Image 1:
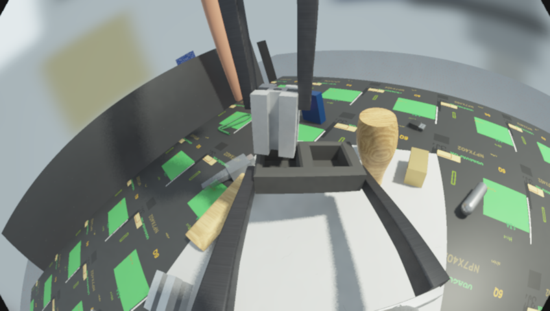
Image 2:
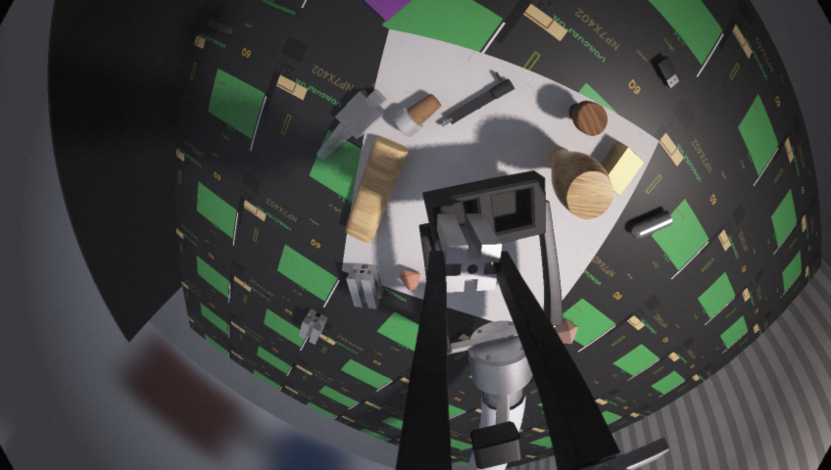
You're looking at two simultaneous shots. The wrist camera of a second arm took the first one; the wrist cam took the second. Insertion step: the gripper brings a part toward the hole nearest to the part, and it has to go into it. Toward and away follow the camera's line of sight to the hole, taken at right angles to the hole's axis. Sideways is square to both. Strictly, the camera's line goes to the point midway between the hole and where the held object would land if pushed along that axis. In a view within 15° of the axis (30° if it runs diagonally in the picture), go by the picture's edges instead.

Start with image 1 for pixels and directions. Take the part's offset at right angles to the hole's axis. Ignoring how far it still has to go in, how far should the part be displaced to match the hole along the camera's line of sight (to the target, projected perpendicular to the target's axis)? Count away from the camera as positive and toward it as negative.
+2.5 mm
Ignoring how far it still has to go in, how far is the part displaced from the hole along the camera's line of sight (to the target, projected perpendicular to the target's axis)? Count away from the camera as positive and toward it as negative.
-2.5 mm
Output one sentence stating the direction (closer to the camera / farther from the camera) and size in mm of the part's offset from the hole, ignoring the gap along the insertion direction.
The part is 2.5 mm closer to the camera.
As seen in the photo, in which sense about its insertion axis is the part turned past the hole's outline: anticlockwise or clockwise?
clockwise
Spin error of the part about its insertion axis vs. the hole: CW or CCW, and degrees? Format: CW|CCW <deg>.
CW 12
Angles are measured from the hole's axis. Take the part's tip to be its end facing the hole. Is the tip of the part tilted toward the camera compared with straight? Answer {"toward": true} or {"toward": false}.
{"toward": true}
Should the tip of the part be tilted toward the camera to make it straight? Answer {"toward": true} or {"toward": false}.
{"toward": false}
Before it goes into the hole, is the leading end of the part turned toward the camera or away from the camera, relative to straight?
toward
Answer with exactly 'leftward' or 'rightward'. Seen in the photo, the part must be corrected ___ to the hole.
rightward
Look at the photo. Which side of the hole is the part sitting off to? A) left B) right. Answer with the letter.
A
